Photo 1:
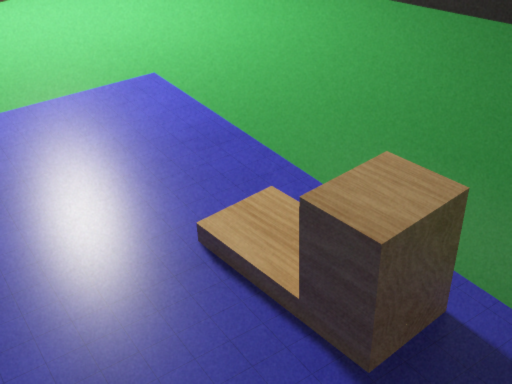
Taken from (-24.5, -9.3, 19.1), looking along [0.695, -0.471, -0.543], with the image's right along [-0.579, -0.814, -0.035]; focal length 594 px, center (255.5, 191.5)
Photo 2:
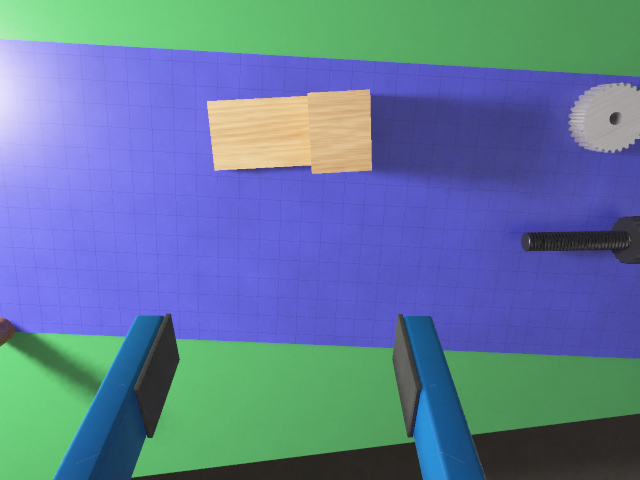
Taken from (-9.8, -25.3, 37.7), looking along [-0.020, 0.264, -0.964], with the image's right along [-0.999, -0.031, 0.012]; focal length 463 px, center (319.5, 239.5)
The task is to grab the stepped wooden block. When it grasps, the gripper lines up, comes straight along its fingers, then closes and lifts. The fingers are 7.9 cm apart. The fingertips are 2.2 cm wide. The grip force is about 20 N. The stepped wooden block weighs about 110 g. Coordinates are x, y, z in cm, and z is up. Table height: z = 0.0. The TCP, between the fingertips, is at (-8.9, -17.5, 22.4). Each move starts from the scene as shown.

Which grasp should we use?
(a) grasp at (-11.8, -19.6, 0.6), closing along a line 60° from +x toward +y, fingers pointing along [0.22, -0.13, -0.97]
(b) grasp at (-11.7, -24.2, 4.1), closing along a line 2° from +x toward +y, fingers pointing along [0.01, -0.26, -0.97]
(b)
